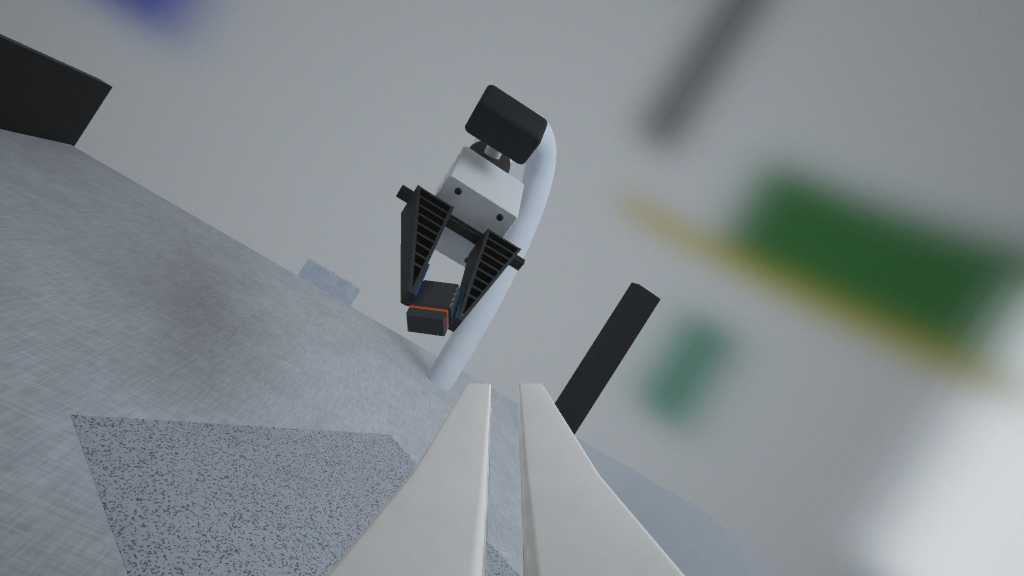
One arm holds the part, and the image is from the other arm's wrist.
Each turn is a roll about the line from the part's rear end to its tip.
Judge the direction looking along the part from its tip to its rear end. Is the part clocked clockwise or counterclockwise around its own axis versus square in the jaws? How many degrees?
counterclockwise, 30°
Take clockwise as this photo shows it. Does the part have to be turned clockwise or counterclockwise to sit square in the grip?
clockwise
